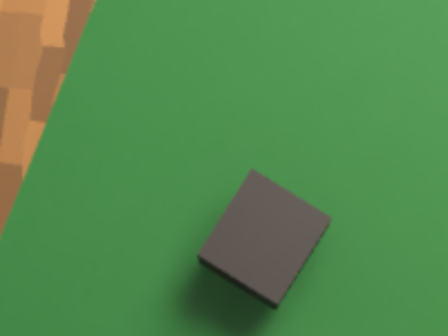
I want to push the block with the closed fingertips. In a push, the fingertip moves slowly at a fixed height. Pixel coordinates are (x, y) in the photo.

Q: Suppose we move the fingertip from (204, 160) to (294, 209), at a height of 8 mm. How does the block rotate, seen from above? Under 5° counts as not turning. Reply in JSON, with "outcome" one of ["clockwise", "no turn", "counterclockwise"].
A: {"outcome": "clockwise"}

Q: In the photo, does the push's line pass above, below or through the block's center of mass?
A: Above it

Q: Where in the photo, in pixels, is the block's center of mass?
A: (263, 240)

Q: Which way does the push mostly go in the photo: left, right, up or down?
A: right
